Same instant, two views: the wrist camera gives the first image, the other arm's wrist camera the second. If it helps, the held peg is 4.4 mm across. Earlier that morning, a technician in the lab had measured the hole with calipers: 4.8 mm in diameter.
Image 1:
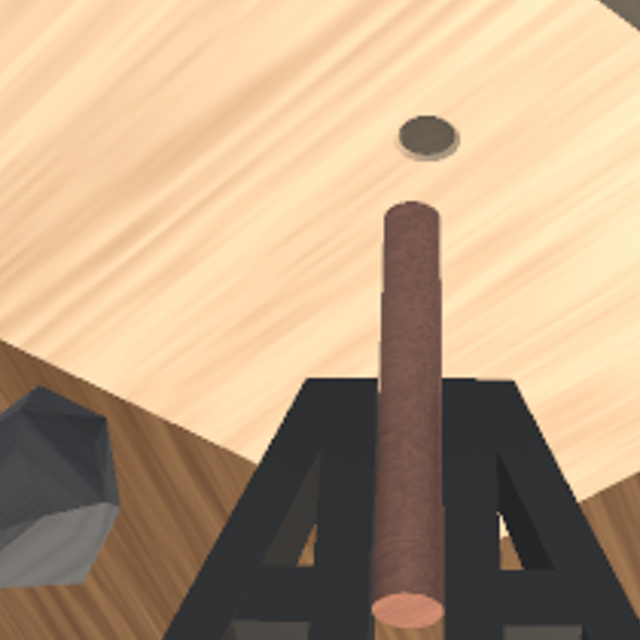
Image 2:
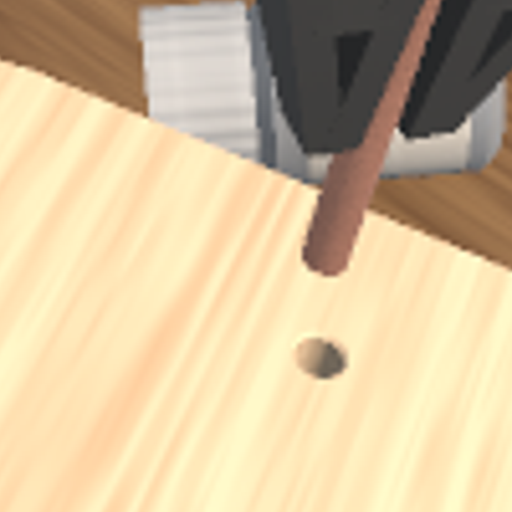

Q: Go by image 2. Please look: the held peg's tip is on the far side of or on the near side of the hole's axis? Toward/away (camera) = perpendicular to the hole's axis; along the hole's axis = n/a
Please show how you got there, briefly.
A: Image 2: tip at x=324, y=257, hole at x=319, y=354
Image 1: tip at x=412, y=220, hole at x=426, y=139
Let g be the gap along the axis, d the offset away from image 2's camera, and s the offset to the right in image 2
s ≈ -2.6 mm
In image 2 it looks 8.3 mm out along the axis: 0.65 g + 0.76 d + 0.01 s = 8.3
In image 1 it looks 6.3 mm out along the axis: 0.72 g - 0.53 d + 0.44 s = 6.3
Solving: g = 11.3 mm, d = 1.3 mm
=> far side
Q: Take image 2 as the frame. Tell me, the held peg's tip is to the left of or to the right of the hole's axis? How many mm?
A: left, 2.6 mm
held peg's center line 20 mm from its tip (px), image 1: x=409, y=444
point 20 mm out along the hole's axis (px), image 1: x=426, y=334
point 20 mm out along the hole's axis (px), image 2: x=372, y=211
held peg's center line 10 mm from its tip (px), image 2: x=350, y=178
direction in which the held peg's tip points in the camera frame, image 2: [-0.24, 0.50, 0.83]
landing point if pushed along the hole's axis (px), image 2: x=298, y=335
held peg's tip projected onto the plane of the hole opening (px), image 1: x=413, y=116
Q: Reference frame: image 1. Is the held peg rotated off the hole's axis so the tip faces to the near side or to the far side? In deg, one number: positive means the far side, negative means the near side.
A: 1
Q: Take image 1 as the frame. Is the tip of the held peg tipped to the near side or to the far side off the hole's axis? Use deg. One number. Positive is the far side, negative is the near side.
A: 1
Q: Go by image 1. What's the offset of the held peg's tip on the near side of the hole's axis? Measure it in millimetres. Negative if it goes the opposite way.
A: 2.7
